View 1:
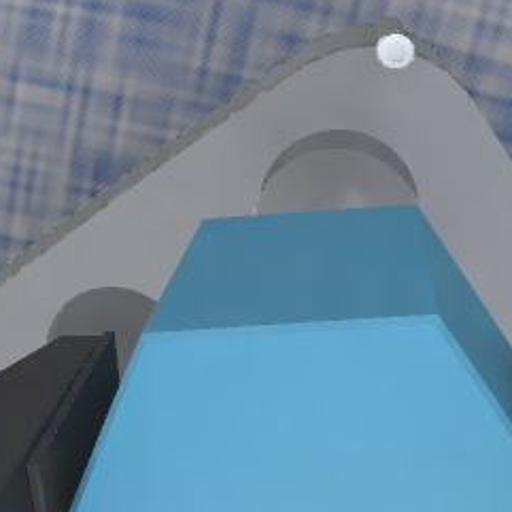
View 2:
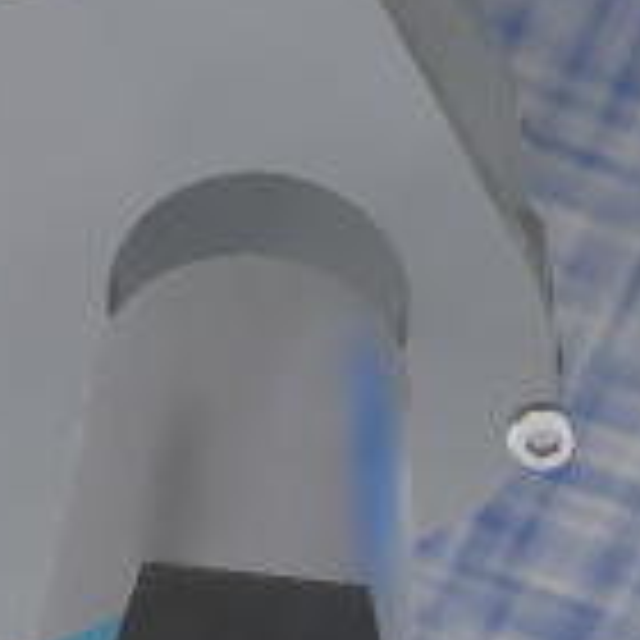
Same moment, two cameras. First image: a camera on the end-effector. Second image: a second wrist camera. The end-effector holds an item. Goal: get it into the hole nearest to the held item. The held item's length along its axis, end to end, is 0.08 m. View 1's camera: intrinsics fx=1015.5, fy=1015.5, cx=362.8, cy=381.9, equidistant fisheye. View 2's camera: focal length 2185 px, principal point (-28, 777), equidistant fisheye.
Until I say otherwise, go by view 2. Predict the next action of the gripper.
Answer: It's lined up and straight, so slide it straight in.
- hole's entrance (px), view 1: (338, 207)
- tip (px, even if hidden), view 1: (337, 228)
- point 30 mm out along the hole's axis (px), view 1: (333, 269)
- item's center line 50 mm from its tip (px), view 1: (324, 372)
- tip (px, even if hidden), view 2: (251, 383)
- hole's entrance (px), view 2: (258, 308)
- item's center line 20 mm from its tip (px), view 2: (236, 533)
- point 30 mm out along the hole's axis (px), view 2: (237, 519)
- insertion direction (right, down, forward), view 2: [0.16, -0.66, 0.73]
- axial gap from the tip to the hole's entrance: 12 mm
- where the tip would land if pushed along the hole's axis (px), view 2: (258, 308)
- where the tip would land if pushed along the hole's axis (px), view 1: (338, 207)
